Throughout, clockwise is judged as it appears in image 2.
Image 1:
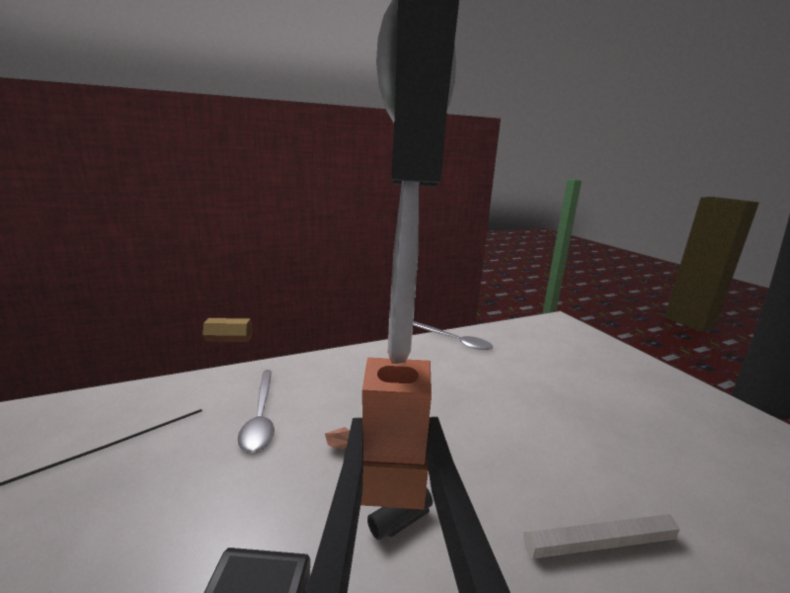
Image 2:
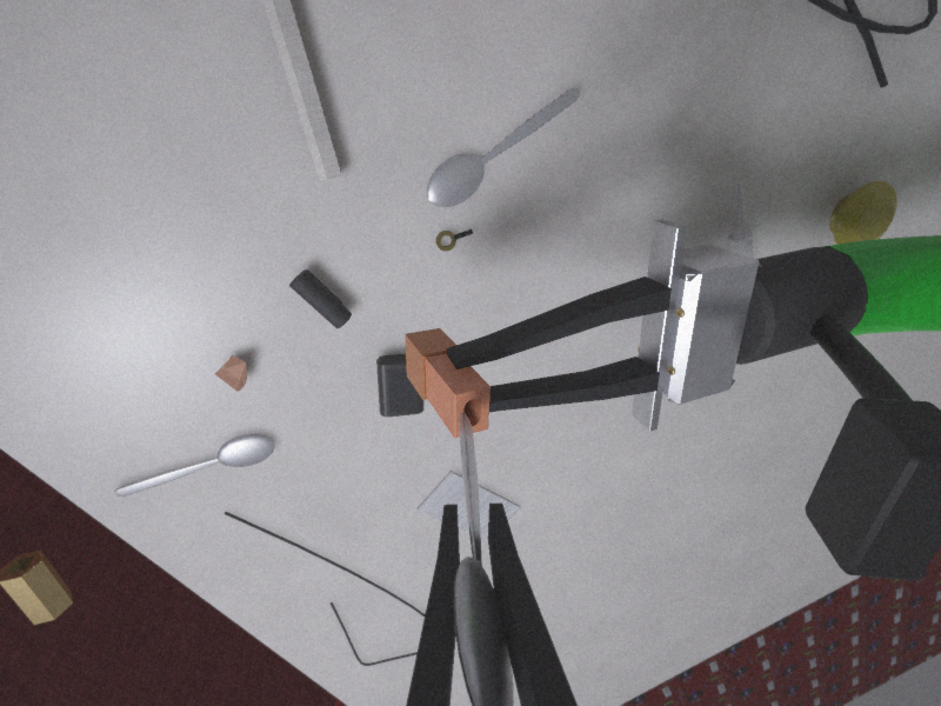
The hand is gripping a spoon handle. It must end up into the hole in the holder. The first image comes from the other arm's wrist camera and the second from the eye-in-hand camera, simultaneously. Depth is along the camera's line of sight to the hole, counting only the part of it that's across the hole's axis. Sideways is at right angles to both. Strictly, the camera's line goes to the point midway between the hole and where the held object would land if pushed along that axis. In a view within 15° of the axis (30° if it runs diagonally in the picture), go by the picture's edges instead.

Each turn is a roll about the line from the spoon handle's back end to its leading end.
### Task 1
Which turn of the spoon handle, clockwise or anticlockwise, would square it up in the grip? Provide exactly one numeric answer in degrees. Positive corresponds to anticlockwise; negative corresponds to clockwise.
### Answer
-29
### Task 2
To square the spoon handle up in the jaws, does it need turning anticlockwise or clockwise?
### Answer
clockwise
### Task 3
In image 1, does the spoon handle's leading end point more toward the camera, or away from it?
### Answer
away
